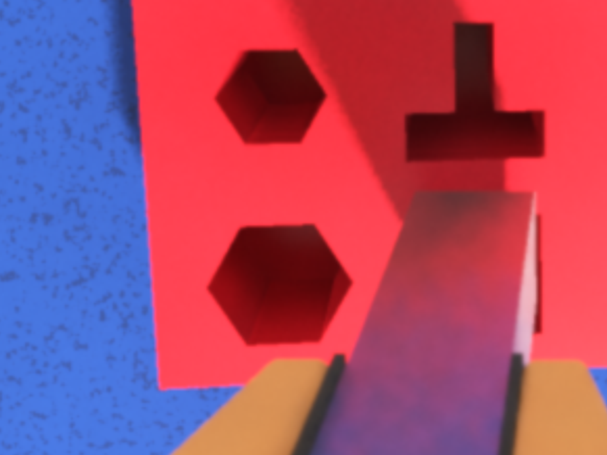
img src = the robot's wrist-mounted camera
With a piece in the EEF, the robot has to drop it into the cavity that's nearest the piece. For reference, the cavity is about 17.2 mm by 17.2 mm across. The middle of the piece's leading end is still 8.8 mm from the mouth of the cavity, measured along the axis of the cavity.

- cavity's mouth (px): (478, 277)
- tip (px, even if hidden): (476, 243)
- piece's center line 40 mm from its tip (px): (440, 397)
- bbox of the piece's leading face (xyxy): [424, 195, 528, 291]
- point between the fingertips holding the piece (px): (431, 428)
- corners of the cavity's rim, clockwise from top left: (412, 218), (541, 213), (542, 334), (416, 340)
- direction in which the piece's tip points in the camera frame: [0.01, -0.26, 0.97]
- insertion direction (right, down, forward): [-0.11, -0.18, 0.98]
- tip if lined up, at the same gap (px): (480, 299)
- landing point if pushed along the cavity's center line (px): (474, 223)
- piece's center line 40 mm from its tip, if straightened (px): (489, 369)
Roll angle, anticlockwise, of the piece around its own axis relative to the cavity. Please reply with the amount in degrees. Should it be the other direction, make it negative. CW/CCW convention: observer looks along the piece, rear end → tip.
0
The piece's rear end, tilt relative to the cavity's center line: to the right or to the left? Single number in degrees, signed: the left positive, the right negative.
7
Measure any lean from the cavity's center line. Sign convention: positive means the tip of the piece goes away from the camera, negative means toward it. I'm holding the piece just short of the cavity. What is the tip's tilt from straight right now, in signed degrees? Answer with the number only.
-4
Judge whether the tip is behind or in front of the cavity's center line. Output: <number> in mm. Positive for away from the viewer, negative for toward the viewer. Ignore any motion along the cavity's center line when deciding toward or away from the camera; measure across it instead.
-7.5
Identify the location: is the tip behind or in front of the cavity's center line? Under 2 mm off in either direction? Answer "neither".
in front
